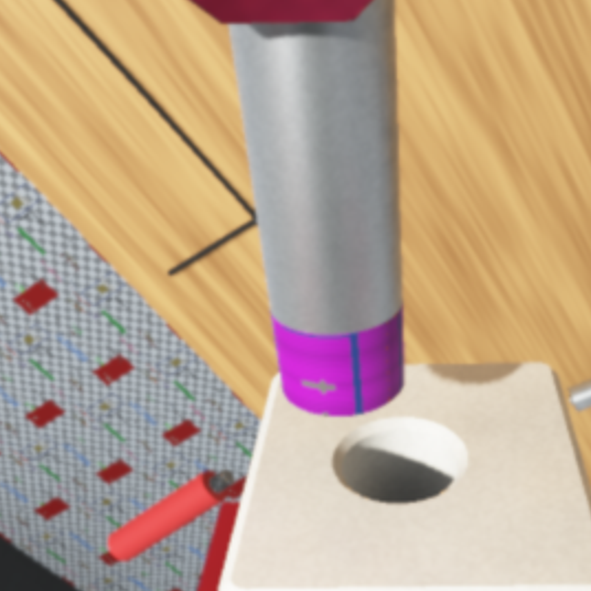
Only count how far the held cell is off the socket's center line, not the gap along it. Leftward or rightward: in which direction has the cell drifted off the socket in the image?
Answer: Leftward
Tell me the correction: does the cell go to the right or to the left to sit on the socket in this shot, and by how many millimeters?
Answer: To the right, 6.2 millimeters
